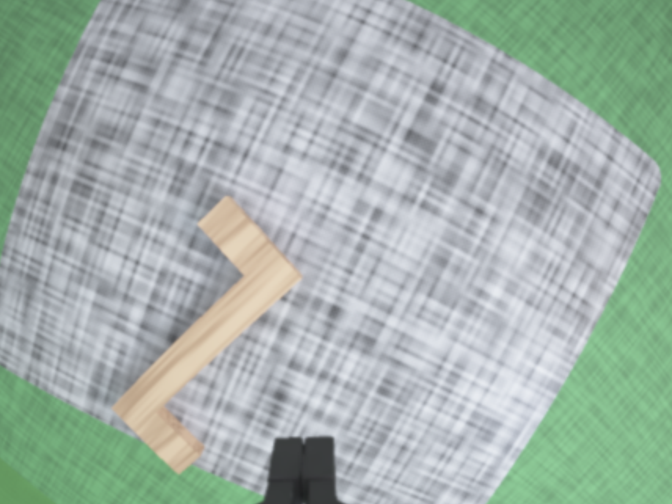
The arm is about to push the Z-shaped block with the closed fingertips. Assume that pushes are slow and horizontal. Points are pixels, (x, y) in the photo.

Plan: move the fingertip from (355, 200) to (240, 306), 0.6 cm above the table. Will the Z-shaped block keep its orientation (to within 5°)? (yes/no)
yes
